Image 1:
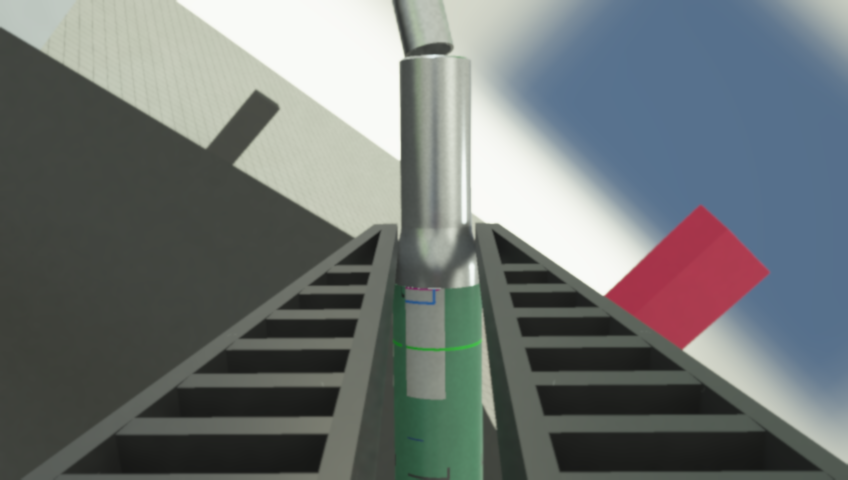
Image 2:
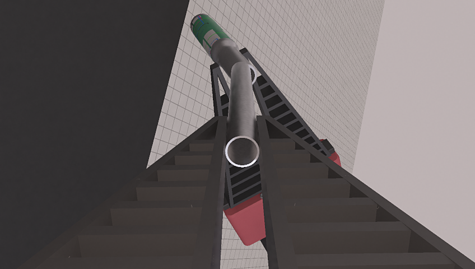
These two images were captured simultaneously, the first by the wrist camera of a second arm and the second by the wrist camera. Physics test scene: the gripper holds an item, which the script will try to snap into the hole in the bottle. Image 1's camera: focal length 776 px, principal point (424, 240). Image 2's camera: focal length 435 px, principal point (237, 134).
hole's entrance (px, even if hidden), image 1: (434, 59)
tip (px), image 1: (429, 53)
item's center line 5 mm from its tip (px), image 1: (423, 28)
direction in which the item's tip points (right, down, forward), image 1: [0.22, 0.97, -0.13]
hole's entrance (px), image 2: (245, 76)
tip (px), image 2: (240, 71)
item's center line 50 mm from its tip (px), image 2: (241, 99)
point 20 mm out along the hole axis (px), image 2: (257, 91)
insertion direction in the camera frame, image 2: [-0.28, -0.46, 0.84]
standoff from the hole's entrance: 0.0017 m
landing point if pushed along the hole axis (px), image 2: (240, 70)
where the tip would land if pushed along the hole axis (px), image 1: (429, 62)
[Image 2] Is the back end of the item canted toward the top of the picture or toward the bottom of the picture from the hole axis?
up
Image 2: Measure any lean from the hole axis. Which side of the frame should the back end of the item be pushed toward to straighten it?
Right
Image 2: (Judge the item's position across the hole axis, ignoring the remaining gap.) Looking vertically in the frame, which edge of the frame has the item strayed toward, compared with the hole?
The top edge
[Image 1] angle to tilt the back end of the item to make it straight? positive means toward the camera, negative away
+14°
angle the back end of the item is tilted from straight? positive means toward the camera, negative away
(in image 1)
-14°
